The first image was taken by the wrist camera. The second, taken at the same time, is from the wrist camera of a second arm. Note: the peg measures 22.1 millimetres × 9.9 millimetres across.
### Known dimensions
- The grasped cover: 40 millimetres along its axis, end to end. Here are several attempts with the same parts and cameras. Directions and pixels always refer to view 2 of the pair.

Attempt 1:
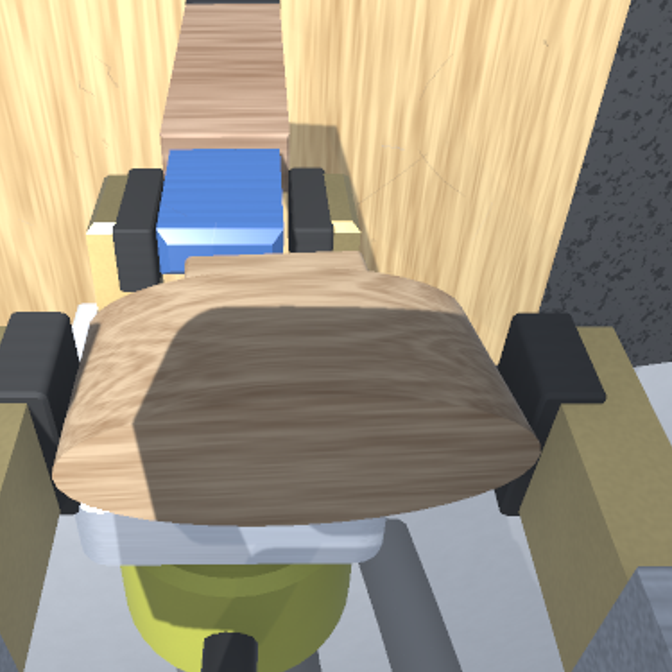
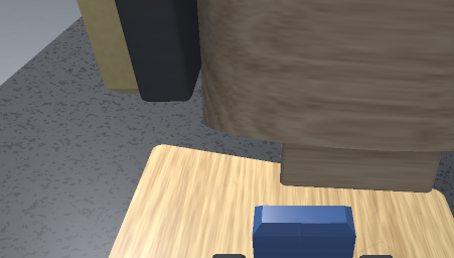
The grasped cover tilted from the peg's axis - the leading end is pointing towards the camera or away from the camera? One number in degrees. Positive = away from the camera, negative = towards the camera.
-10
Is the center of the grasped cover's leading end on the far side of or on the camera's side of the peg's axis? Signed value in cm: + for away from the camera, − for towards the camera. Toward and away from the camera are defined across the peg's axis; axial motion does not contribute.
0.13
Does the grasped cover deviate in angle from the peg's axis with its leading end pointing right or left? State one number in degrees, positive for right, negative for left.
-2
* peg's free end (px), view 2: [303, 214]

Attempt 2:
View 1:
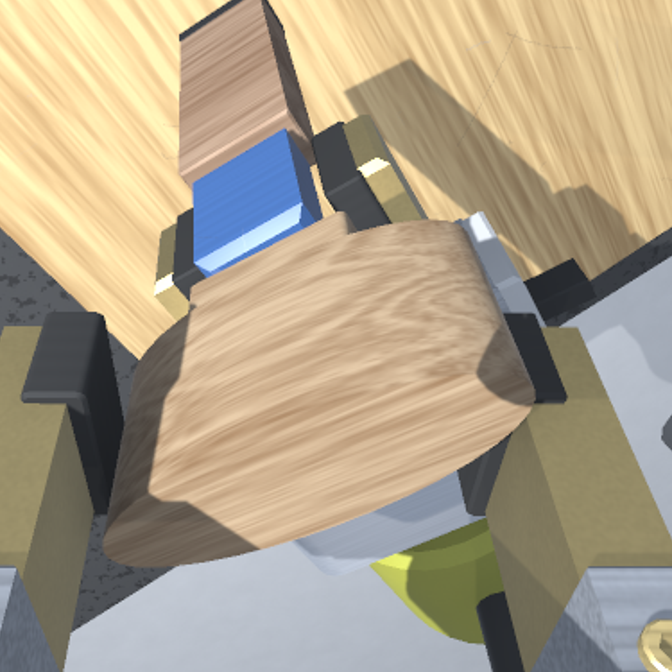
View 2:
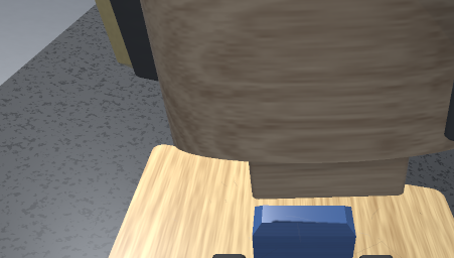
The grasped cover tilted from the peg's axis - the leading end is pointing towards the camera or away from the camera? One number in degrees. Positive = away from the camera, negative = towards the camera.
-3
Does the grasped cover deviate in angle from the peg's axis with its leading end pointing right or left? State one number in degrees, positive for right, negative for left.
3
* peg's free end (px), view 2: [303, 214]
